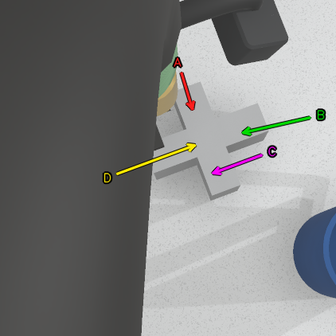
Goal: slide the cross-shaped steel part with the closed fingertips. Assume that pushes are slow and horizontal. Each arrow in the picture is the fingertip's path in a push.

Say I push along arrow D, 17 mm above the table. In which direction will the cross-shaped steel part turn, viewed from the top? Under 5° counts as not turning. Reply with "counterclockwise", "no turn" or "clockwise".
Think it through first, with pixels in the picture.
The push goes from (117, 173) to (194, 145).
In the picture, it goes mostly right.
The center of mass is at (205, 142).
The push's line passes through the center of mass.
Pushing right, through the center of mass, slides it with almost no turn.
Answer: no turn
